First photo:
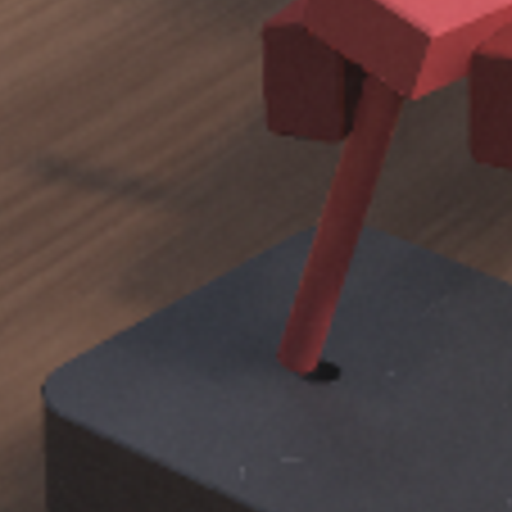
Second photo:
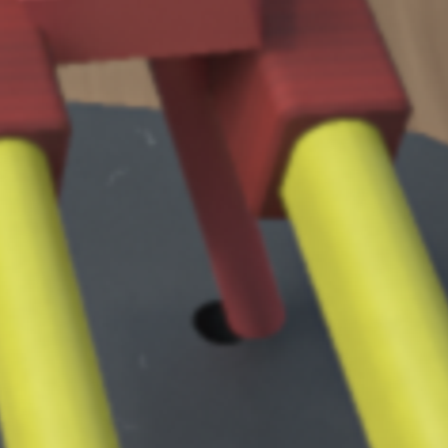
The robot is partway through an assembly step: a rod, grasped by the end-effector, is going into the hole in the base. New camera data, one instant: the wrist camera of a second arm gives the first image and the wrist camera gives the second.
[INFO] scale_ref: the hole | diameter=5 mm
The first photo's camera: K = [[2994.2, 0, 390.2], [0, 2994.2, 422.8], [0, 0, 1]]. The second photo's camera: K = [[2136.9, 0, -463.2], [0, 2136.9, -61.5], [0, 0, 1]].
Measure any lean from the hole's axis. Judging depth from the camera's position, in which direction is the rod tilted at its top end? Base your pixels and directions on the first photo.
Toward the camera's position

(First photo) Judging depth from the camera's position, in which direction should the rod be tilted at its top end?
Away from the camera's position

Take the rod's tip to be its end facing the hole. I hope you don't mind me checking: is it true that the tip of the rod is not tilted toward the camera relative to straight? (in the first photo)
Yes

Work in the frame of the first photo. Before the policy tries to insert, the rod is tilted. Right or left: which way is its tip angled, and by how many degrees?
Left, 13.9 degrees

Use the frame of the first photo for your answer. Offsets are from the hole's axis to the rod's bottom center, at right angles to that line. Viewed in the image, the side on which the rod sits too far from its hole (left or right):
Left

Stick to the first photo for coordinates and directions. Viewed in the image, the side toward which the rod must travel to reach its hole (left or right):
Right

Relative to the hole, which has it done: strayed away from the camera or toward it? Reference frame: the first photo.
away

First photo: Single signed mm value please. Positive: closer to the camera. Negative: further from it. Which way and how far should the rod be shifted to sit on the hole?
1.4
